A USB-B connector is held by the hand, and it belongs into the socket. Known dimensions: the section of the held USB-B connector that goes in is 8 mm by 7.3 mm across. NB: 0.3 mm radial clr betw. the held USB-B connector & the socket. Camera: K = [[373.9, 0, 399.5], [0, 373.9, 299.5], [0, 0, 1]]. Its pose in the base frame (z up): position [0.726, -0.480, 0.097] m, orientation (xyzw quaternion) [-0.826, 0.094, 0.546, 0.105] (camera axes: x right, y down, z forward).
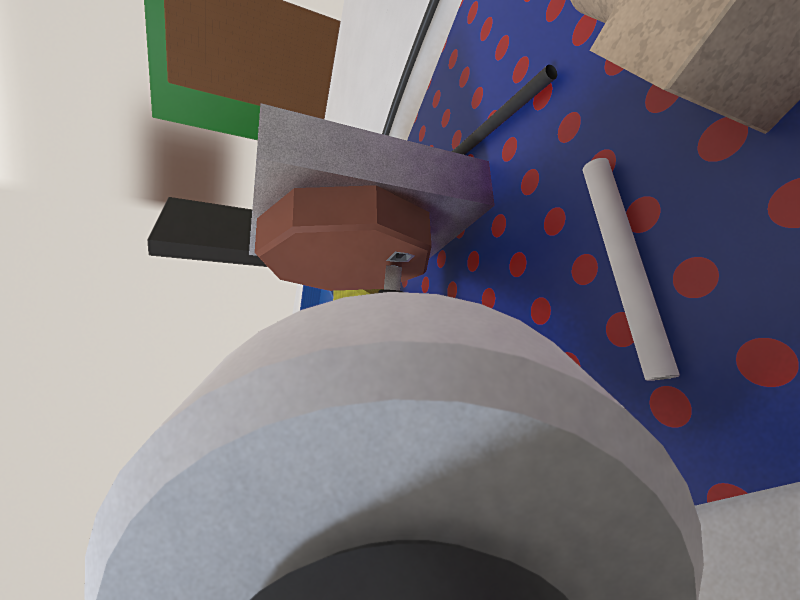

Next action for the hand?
Tilt the USB-B connector's rear end 7 degrees right and 5 degrees towards the camera, pivoting on its tip. Roll it 22 degrees clockwise, as seen from its rear end. Shift the USB-B connector 3.4 mm right and 7.3 mm towards the camera. Then guide it straight in.

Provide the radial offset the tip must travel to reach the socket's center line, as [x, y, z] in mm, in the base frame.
[8.0, 0.0, -0.3]

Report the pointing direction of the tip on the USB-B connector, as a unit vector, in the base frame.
[0.13, 0.99, -0.08]

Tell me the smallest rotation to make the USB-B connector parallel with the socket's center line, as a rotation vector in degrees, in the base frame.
[5, 0, 7]

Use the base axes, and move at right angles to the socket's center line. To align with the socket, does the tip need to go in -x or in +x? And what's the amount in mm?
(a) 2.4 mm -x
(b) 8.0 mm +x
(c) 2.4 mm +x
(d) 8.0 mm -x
b

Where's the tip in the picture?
[394, 267]

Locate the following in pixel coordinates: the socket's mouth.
[401, 257]

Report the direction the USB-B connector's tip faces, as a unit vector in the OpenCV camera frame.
[0.08, -0.98, 0.19]

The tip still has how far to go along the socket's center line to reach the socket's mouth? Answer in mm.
2.0 mm

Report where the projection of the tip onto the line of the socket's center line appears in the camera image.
[401, 261]

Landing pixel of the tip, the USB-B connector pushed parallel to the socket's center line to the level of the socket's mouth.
[393, 263]

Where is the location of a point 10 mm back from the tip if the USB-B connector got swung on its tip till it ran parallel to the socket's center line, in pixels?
[394, 288]
